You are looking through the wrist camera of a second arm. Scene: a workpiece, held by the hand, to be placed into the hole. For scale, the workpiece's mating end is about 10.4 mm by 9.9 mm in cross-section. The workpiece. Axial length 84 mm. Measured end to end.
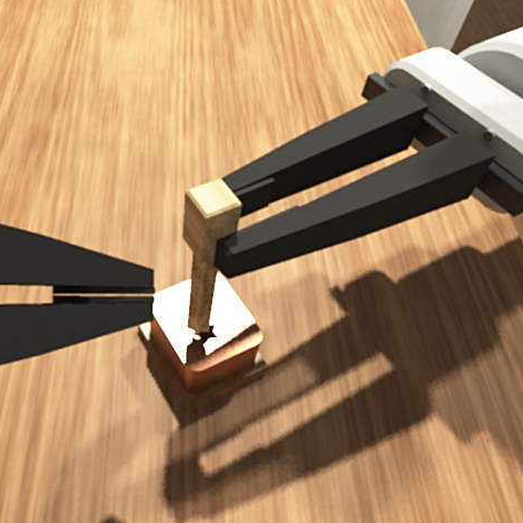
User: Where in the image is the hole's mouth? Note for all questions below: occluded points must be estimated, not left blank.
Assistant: (205, 332)
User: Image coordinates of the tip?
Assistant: (198, 326)
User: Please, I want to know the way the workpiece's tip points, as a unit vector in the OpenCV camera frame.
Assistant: [-0.01, 0.59, 0.80]
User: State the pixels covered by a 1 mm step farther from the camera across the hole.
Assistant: 1.8
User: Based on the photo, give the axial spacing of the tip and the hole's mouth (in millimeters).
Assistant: 8.1
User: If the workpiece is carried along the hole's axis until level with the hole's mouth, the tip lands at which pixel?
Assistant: (197, 335)
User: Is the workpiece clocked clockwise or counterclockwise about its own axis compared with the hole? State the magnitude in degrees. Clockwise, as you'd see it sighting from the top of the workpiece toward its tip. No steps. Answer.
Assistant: 0°
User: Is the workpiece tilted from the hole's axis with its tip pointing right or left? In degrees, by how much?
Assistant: 0°
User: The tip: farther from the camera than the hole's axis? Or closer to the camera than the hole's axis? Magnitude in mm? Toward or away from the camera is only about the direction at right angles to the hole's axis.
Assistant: 2.4 mm closer
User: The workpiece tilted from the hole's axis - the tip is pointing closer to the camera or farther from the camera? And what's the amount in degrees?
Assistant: 0°
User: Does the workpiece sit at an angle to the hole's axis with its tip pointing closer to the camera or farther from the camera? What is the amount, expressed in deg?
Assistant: 0°
